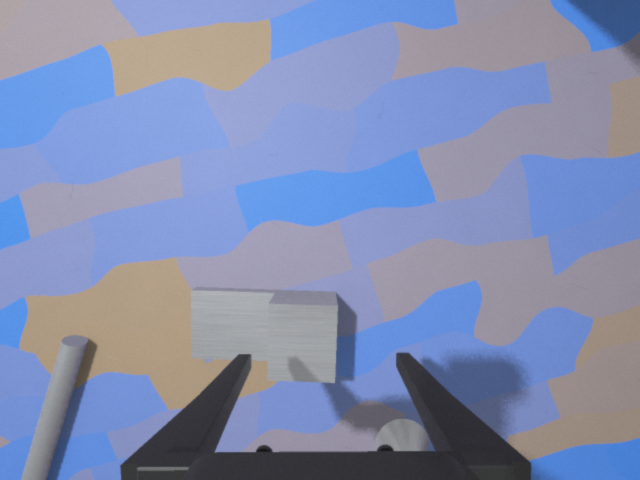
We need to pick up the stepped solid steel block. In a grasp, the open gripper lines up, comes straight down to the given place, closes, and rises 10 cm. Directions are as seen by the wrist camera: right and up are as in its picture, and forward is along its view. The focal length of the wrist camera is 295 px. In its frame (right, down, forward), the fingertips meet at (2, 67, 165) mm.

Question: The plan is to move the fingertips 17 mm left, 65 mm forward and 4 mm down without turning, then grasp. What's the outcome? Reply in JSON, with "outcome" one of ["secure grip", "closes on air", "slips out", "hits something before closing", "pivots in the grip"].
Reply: {"outcome": "secure grip"}

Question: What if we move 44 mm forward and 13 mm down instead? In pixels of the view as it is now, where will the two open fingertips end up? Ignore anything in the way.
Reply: (265, 353) and (380, 352)

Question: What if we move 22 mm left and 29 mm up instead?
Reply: (213, 309) and (357, 307)

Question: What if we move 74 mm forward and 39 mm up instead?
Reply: (272, 275) and (372, 274)

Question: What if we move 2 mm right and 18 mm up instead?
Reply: (255, 327) and (400, 326)
